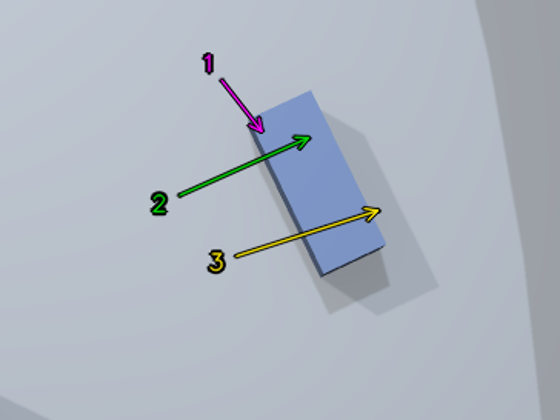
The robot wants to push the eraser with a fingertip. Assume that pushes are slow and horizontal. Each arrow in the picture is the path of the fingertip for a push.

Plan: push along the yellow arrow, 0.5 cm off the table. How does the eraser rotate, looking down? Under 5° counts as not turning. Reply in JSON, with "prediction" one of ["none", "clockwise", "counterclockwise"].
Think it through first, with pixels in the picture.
The push goes from (236, 256) to (377, 210).
In the picture, it goes mostly right.
The center of mass is at (315, 185).
The push's line passes below the center of mass.
Pushing right, below the center of mass, turns it counterclockwise.
Answer: {"prediction": "counterclockwise"}
